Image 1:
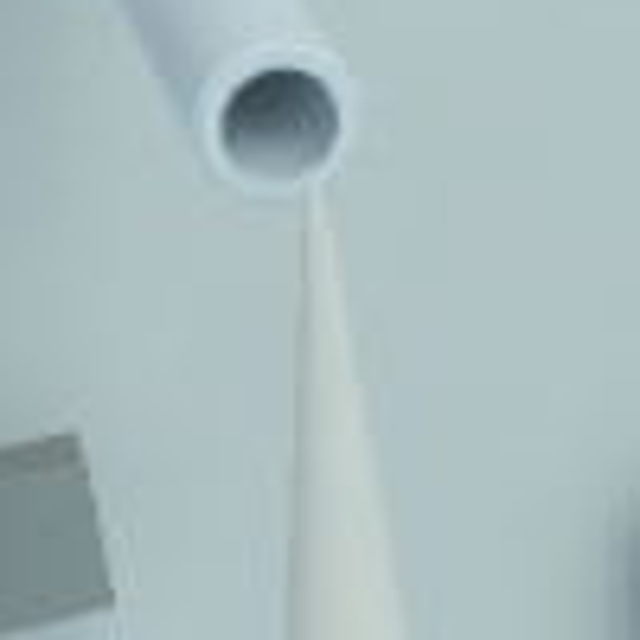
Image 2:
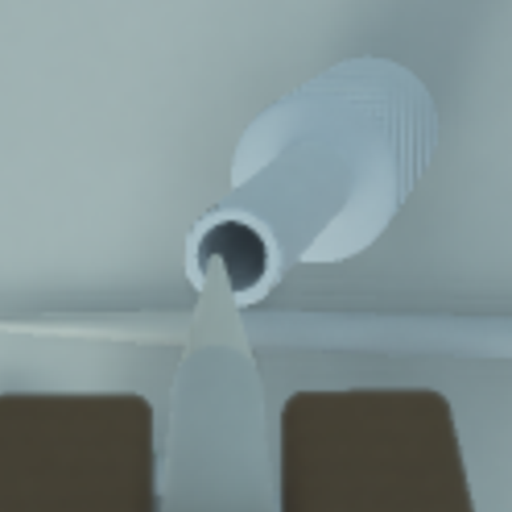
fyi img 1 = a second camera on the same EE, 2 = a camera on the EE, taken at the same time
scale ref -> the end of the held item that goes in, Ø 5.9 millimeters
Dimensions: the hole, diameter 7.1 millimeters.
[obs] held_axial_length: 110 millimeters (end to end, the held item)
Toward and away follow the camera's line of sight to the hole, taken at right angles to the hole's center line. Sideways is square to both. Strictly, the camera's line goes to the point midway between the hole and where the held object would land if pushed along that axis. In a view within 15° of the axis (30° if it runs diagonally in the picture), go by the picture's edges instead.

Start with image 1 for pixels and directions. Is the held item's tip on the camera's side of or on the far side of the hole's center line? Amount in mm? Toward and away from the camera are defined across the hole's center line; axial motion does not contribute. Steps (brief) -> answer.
Image 1: tip at (314, 194), hole at (280, 125)
Image 2: tip at (216, 259), hole at (232, 256)
Let g be the gap along the axis, d the offset away from image 1's camera, and s the offset to the right in image 1
s ≈ -0.3 mm
In image 1 it looks 4.2 mm out along the axis: 0.42 g + 0.91 d = 4.2
In image 2 it looks 1.3 mm out along the axis: 0.26 g - 0.45 d + 0.85 s = 1.3
Solving: g = 7.8 mm, d = 1.0 mm
Answer: far side, 1.0 mm
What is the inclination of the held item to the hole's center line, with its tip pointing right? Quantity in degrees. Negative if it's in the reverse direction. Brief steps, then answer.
Tip at (314, 194)
30 mm back along its center line: (333, 470)
If it were straight, that would be at (455, 435)
The difference has a component of 122.9 px left
At about 20.83 px/mm, that's 122.9 / 20.83 = 5.9 mm
Its tail end leans asin(5.9 / 30) = 11° that way, so its tip points right
Answer: 11
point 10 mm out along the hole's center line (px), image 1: (319, 191)
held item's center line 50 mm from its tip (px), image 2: (217, 387)
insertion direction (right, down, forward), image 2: [0.19, -0.08, 0.98]
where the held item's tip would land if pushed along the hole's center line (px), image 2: (232, 245)
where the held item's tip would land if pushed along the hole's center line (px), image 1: (284, 143)
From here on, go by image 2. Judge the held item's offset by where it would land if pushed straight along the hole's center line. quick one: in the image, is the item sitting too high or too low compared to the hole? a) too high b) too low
a
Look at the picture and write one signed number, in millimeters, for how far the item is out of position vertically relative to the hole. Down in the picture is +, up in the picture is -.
-1.1 mm
